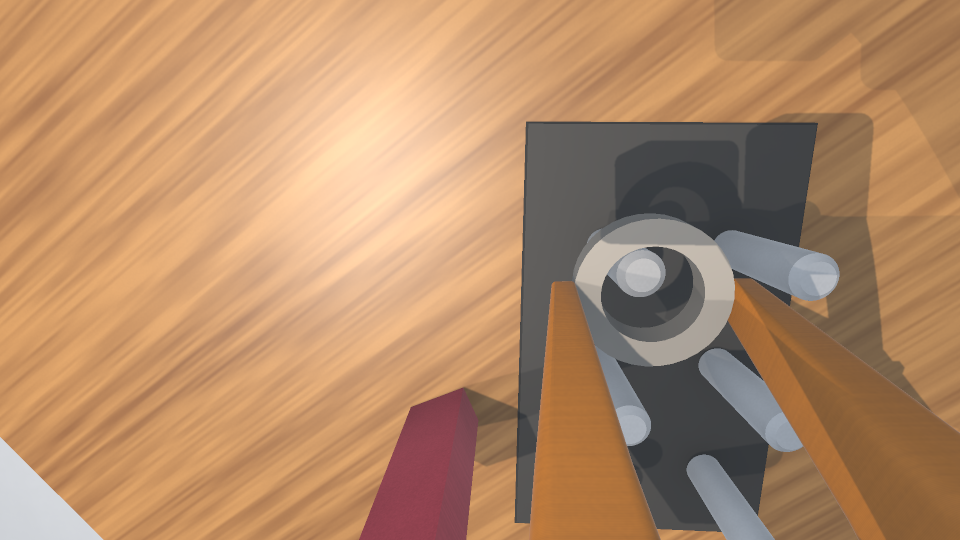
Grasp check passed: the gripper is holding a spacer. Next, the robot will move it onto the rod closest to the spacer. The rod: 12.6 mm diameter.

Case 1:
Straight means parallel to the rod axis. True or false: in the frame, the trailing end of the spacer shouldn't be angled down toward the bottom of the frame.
True
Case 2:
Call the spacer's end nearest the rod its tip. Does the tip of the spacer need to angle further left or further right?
Further left
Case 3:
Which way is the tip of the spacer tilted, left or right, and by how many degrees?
Right, 5 degrees
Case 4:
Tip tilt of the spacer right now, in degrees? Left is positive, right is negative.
-5°
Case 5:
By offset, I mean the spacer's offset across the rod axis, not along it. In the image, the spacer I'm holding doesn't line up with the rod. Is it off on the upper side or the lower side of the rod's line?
lower
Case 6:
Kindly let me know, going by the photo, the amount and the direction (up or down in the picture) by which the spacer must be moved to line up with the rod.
Up, 1.9 mm
